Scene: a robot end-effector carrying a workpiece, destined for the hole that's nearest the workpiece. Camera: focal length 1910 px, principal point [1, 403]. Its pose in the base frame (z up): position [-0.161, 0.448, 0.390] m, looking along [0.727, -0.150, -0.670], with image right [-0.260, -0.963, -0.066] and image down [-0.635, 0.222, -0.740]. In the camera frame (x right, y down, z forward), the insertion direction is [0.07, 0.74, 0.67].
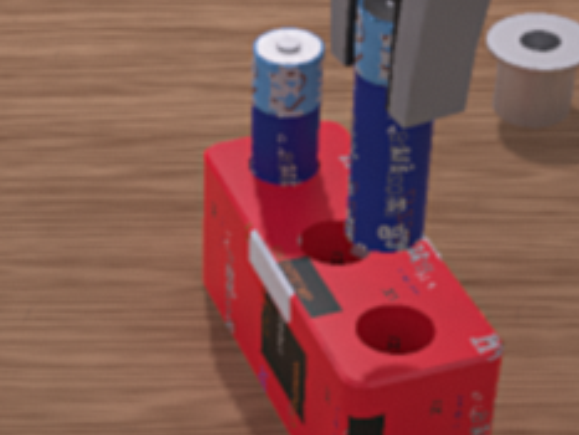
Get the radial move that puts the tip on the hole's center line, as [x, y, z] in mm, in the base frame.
[-5.7, -3.0, 0.0]

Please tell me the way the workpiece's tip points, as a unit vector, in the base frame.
[-0.01, -0.01, -1.00]

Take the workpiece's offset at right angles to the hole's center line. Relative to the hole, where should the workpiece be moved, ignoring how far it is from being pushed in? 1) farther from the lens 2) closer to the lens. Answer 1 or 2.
2

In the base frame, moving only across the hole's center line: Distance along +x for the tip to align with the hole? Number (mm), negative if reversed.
-5.7

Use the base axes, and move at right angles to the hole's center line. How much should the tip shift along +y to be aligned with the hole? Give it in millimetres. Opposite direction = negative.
-3.0

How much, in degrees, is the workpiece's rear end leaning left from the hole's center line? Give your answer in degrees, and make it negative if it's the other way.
1

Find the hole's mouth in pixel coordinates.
[395, 329]

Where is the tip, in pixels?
[384, 230]

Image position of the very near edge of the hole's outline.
[393, 355]

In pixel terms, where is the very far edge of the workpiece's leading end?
[386, 208]

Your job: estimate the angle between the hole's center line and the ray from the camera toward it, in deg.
50 degrees

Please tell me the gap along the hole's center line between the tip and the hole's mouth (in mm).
31.1 mm

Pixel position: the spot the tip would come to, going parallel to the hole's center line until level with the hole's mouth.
[377, 319]
